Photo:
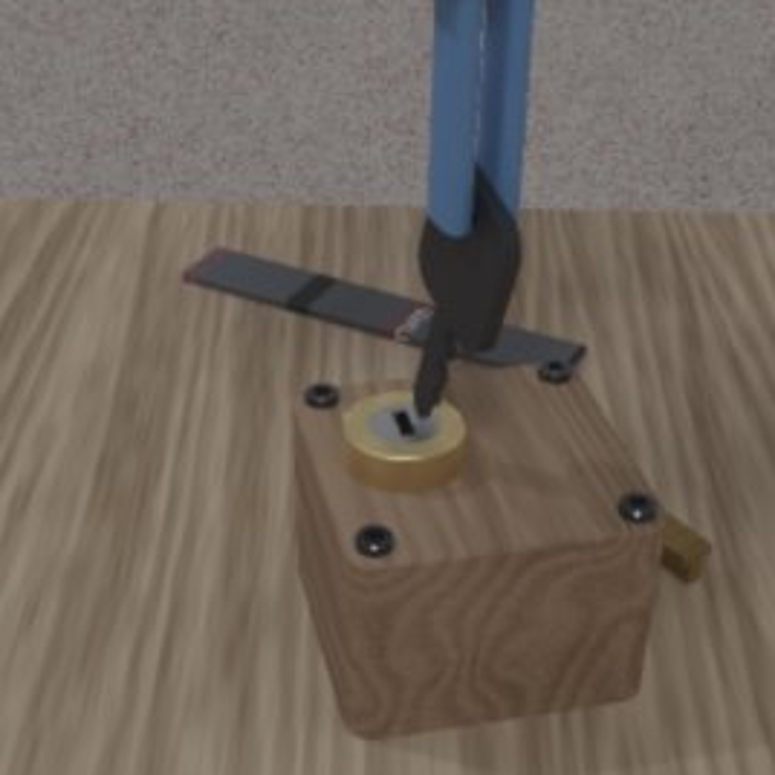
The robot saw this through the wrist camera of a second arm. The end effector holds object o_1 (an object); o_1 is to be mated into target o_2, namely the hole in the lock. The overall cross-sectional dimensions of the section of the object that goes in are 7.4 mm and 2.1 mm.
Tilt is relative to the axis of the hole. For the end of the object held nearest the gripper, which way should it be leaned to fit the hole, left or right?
left
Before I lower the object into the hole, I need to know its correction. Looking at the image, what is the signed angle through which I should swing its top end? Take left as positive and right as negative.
10°
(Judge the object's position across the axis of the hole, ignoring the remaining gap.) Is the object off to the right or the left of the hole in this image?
The right
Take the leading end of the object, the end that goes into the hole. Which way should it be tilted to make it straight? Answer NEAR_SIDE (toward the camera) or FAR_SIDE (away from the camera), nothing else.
NEAR_SIDE
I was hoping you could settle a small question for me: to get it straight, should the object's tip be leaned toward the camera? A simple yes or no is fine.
Yes
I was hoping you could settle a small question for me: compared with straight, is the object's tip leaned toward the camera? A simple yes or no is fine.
No
